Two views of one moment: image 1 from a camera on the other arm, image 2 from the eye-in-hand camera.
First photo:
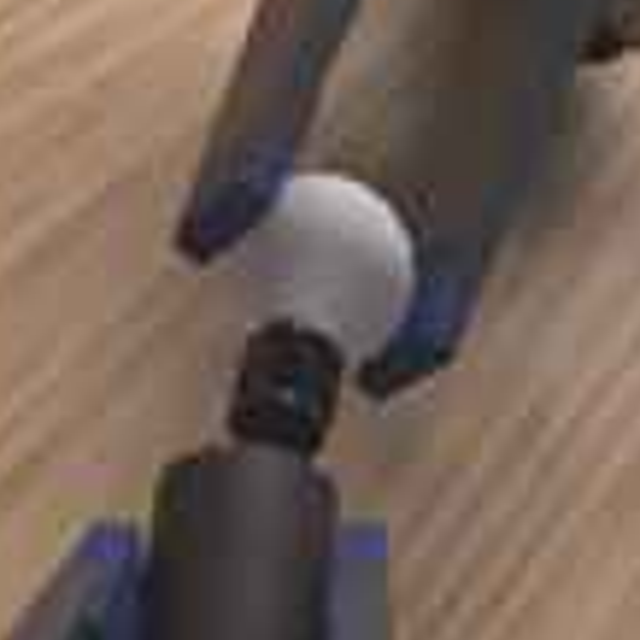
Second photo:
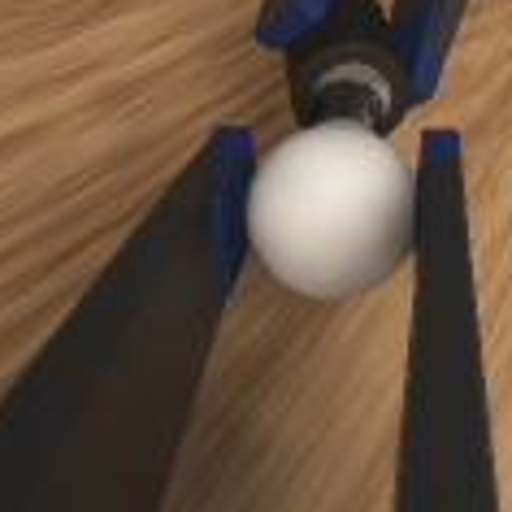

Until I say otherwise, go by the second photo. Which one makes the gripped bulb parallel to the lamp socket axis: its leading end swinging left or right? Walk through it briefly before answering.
Leading end at (348, 109)
30 mm back along its center line: (335, 209)
If it were straight, that would be at (371, 200)
The difference has a component of 37.5 px left
At about 6.28 px/mm, that's 37.5 / 6.28 = 6.0 mm
Its rear end leans asin(6.0 / 30) = 12° that way, so its leading end points right
Answer: left
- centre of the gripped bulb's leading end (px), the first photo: (275, 432)
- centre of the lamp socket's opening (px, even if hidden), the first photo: (248, 492)
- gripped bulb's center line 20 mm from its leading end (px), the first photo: (302, 326)
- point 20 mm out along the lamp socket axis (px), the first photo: (257, 364)
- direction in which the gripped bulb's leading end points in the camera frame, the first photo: [-0.13, 0.79, -0.60]
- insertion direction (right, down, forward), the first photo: [-0.01, 0.88, -0.47]
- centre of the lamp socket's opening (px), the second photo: (352, 99)
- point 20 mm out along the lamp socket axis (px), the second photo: (366, 153)
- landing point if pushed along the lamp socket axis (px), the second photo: (342, 87)
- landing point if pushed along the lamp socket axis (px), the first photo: (272, 488)

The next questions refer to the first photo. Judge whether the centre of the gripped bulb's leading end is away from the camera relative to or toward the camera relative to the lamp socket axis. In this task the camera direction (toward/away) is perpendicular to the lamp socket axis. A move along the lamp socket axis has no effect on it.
toward

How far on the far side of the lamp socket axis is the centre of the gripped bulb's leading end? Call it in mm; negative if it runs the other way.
-1.4

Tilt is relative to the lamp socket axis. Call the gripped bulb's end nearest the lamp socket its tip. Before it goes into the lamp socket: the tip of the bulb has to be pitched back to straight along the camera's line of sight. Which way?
Away from the lens

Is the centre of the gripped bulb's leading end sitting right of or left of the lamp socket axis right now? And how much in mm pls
3.0 mm right

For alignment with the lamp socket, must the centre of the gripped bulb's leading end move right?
no
